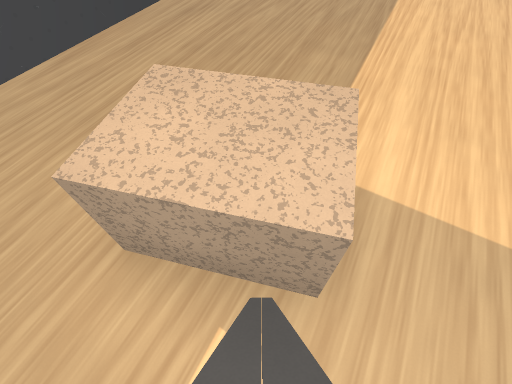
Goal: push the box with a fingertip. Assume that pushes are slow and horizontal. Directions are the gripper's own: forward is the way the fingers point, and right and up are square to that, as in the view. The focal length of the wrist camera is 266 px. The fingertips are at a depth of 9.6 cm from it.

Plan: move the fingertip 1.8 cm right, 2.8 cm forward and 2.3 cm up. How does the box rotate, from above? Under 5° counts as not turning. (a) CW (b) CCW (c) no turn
b
